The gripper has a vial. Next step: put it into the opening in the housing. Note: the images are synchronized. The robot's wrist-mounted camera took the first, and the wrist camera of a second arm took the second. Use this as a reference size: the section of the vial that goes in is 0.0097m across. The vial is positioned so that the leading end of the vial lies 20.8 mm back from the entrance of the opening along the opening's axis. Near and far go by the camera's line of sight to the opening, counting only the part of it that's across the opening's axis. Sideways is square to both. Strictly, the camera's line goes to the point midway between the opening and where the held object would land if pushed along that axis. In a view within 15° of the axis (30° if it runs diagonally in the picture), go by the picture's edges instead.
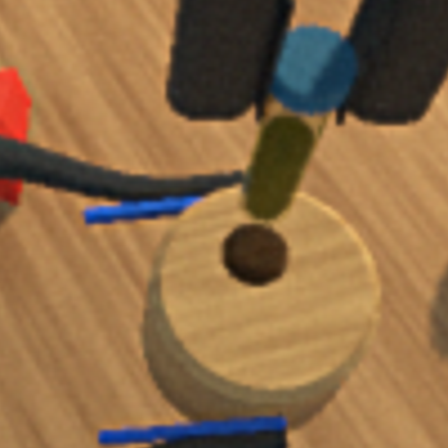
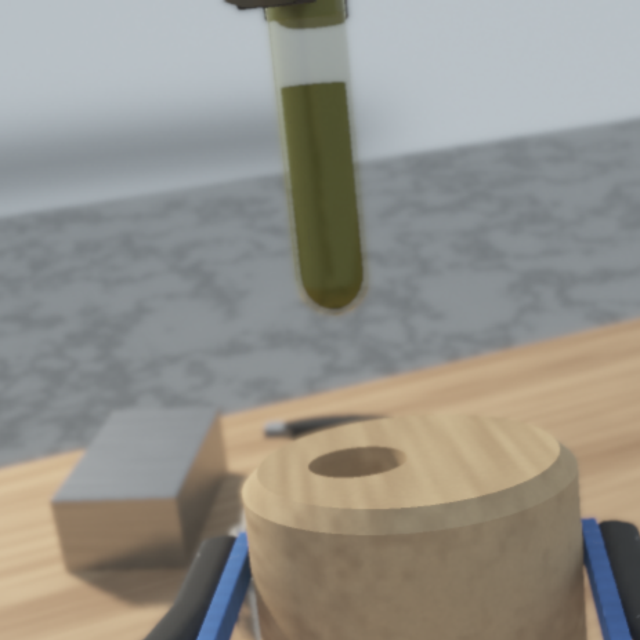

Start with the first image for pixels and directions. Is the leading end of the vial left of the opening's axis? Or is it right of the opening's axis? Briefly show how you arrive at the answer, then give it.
Tip at (261, 209), opening at (255, 254)
Gap along the axis ≈ 20.8 mm
Pushed straight in, it lands at (247, 251)
Its miss has a component of 8.4 px left
Scale that way ≈ 5.05 px/mm
Offset = 8.4 / 5.05 = 1.7 mm
Answer: left
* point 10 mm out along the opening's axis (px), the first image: (262, 235)
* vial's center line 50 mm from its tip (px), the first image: (311, 70)
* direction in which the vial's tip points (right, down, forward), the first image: [-0.01, 0.41, 0.91]
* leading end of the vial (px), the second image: (336, 314)
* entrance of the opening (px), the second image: (357, 461)
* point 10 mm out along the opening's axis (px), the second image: (350, 391)
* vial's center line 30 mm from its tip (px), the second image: (312, 79)
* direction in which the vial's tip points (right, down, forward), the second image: [0.09, 0.97, 0.22]
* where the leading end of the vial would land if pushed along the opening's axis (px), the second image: (351, 465)
